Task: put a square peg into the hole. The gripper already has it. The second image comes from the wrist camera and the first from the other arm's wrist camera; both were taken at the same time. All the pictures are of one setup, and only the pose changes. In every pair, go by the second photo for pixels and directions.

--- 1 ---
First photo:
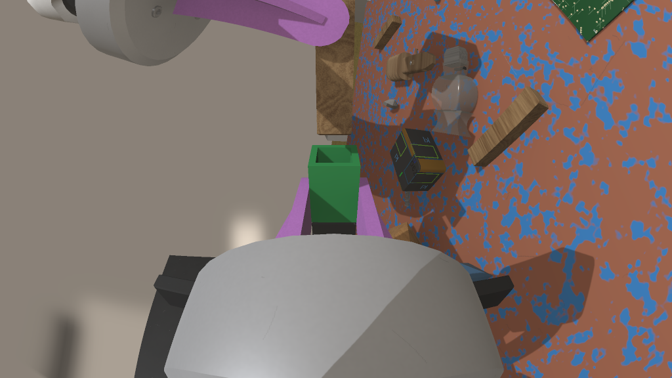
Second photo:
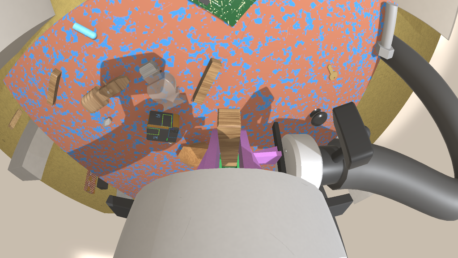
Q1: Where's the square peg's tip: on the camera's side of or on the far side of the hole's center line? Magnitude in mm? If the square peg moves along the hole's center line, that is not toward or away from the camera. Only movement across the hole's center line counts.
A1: 0.0 mm
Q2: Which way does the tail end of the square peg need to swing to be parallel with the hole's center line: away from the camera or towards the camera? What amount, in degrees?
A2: 0°
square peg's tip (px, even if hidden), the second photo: (229, 159)

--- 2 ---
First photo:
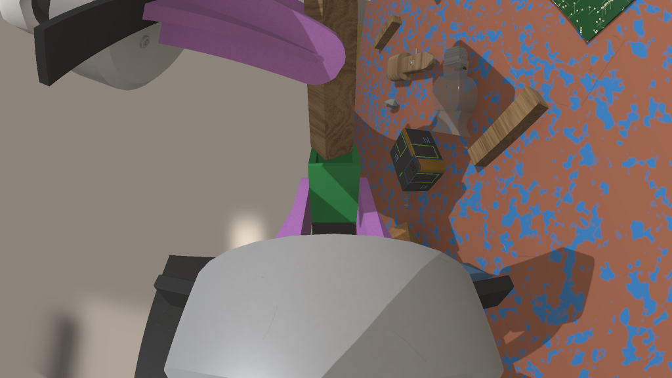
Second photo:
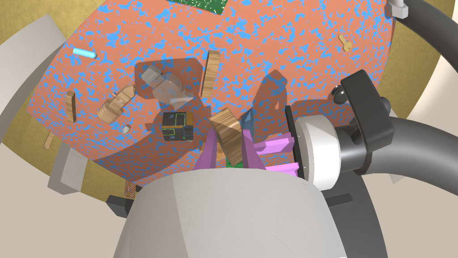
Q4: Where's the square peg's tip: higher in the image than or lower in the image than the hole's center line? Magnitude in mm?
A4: lower, 1.3 mm
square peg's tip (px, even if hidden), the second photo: (234, 157)

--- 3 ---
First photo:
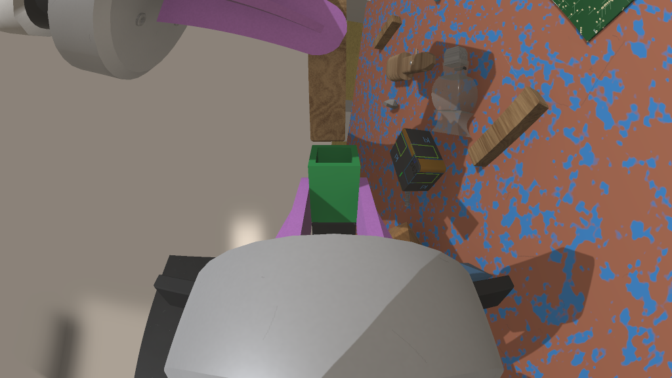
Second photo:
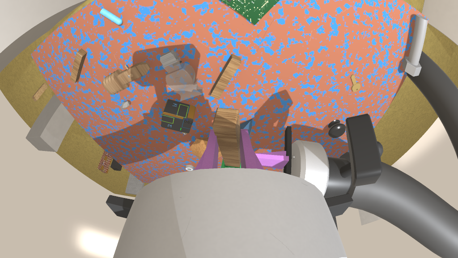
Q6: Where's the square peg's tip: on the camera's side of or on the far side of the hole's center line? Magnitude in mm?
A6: camera's side, 2.9 mm
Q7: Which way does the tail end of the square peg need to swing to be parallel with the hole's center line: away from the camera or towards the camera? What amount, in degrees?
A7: 0°
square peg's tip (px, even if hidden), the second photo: (233, 160)

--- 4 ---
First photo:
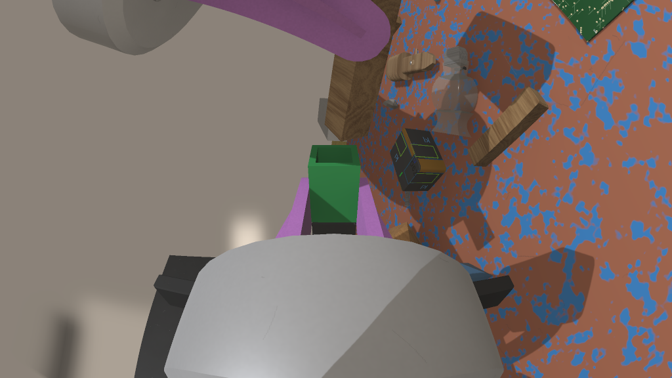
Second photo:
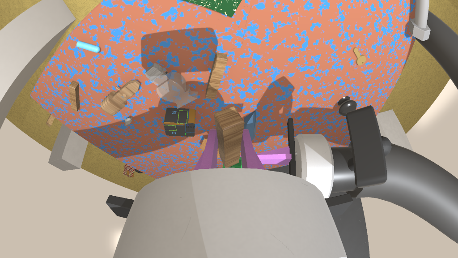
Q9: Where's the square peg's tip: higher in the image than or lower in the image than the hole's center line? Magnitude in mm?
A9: higher, 5.2 mm
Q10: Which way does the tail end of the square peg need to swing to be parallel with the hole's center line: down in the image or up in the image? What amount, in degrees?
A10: down, 7°
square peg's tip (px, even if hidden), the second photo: (229, 159)
